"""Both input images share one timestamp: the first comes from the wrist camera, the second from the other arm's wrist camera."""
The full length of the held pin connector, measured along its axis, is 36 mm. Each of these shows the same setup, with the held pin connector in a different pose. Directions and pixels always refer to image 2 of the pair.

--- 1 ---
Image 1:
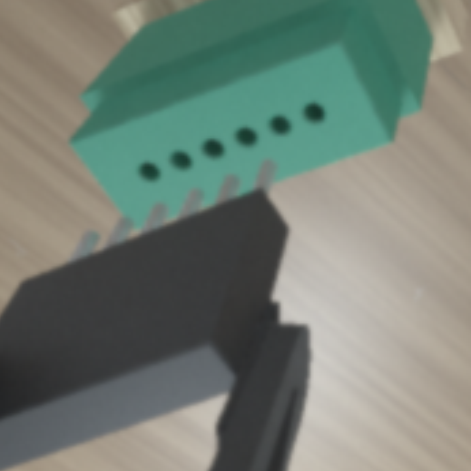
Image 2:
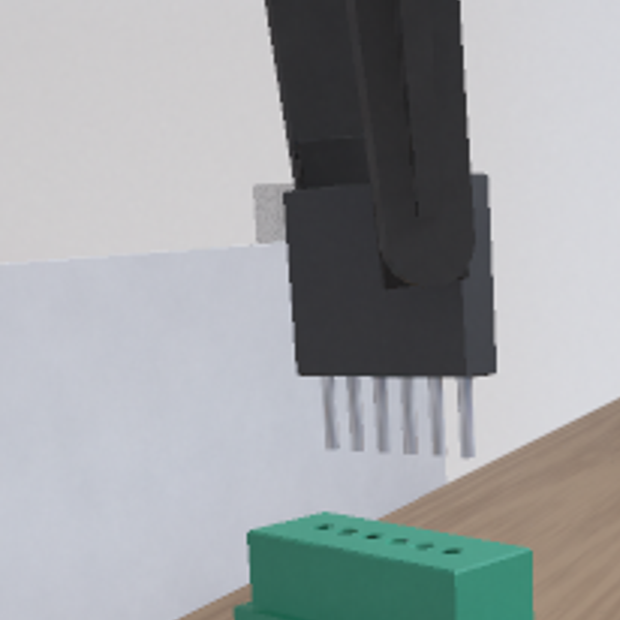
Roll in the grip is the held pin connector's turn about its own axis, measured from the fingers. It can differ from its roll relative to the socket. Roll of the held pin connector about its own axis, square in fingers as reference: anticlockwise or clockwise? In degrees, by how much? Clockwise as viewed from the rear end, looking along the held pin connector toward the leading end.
anticlockwise, 28 degrees
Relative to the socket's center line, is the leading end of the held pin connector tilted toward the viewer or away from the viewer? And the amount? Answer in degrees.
toward, 3 degrees
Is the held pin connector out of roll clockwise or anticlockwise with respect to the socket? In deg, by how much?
anticlockwise, 1 degree
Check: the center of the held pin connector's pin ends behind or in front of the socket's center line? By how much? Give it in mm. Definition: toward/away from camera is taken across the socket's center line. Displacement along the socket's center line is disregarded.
in front, 2.4 mm

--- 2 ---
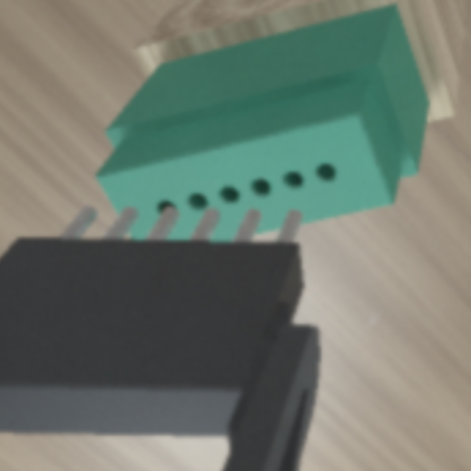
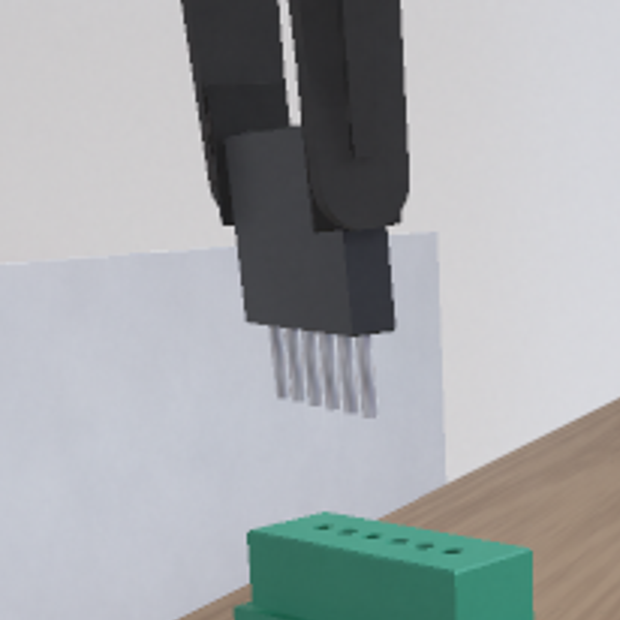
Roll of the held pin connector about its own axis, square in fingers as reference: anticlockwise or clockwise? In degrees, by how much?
anticlockwise, 4 degrees
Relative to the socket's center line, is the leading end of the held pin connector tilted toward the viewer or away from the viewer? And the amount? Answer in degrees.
away, 1 degree
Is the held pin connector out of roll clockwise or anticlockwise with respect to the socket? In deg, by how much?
clockwise, 16 degrees
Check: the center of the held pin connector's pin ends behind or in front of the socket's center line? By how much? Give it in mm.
in front, 4.4 mm

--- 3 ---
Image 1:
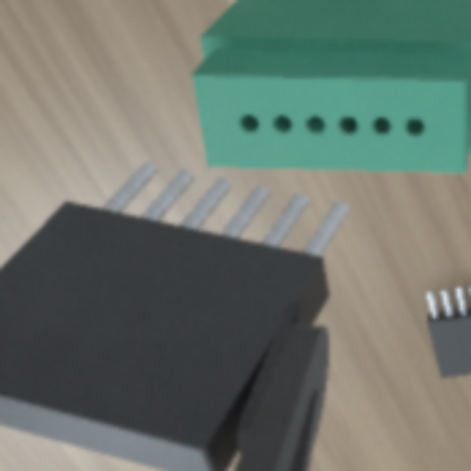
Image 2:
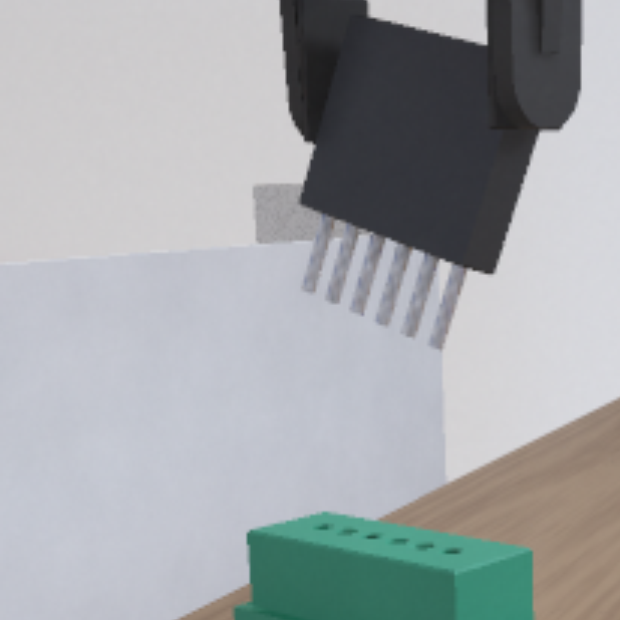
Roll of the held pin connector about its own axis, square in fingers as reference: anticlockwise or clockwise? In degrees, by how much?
anticlockwise, 5 degrees
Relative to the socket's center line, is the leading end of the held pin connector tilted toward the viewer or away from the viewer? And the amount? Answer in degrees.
away, 2 degrees
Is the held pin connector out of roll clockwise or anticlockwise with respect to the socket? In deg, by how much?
clockwise, 2 degrees
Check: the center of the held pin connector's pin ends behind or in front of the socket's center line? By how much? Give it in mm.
in front, 6.9 mm

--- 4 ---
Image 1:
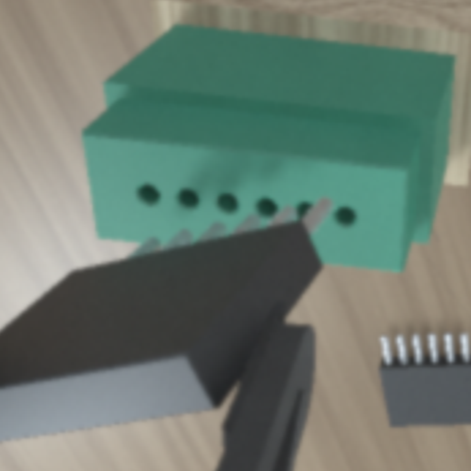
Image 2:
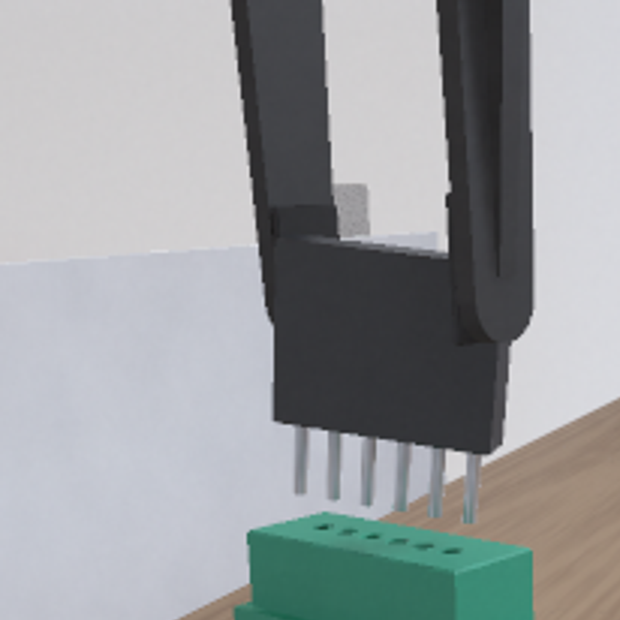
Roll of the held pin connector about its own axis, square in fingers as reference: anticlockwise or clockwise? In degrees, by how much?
anticlockwise, 24 degrees
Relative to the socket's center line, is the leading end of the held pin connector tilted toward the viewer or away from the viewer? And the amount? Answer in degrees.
away, 7 degrees
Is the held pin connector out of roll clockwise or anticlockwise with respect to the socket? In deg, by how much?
anticlockwise, 24 degrees
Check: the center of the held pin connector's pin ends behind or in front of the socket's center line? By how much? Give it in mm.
behind, 0.2 mm
